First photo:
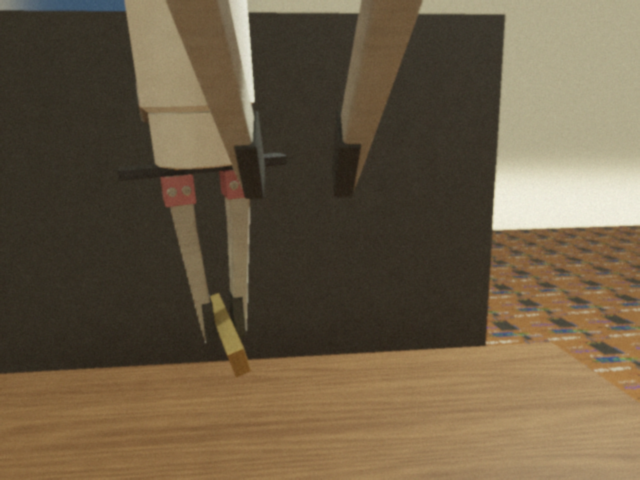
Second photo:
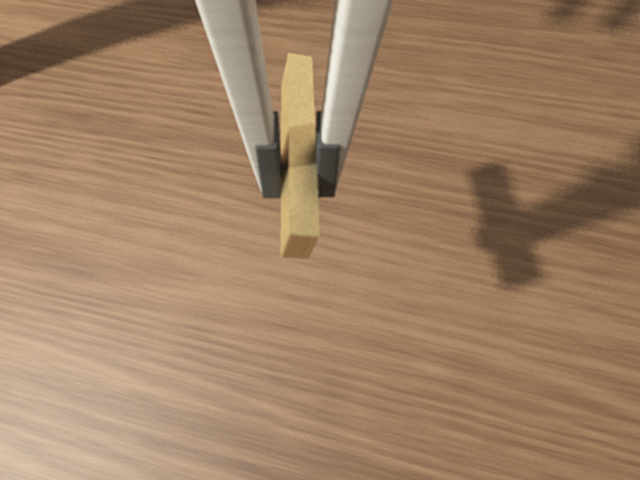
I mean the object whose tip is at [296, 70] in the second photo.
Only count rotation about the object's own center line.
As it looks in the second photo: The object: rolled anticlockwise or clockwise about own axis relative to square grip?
clockwise
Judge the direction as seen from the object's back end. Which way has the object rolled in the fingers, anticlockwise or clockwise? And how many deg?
clockwise, 12°
